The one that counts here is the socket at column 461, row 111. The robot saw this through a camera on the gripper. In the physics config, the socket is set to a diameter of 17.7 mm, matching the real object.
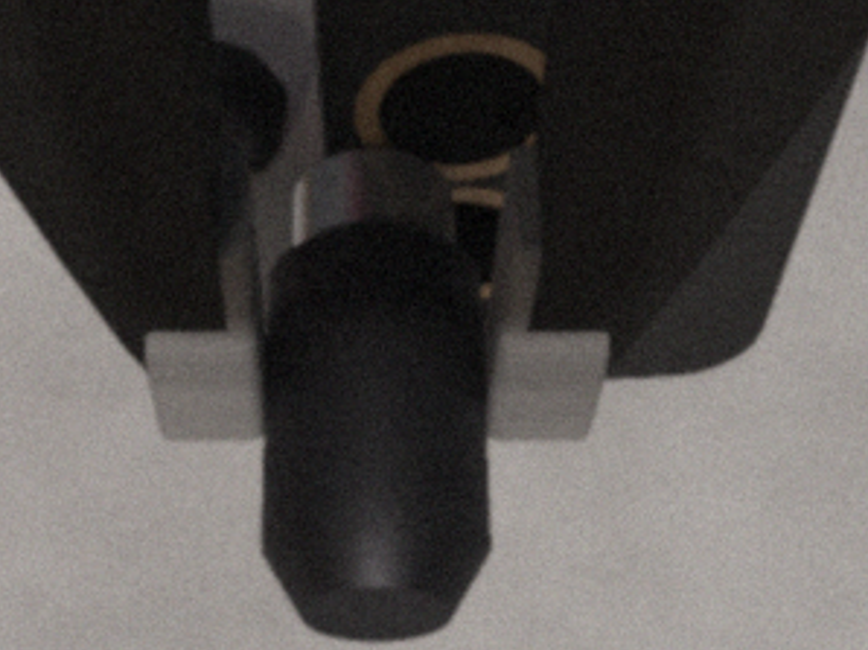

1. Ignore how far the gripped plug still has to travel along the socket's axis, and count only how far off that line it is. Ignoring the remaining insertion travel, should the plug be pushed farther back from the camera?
No.

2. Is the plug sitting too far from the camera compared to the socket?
Yes

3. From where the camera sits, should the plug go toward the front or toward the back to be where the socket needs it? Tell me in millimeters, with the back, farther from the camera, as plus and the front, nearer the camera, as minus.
-9.2 mm

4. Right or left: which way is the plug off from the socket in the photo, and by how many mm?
Left, 9.9 mm

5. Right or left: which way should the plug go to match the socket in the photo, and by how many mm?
Right, 9.9 mm

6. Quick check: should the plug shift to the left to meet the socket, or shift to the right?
It should shift to the right.

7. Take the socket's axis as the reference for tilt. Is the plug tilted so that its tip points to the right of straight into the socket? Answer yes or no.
yes

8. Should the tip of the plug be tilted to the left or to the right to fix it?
The tip should be tilted to the left.

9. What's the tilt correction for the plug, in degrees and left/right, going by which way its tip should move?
2.6° left

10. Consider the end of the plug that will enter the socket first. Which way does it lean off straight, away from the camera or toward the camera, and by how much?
Toward the camera, 2.3°

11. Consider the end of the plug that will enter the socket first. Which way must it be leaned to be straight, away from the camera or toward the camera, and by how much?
Away from the camera, 2.3°

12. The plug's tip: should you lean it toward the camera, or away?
away
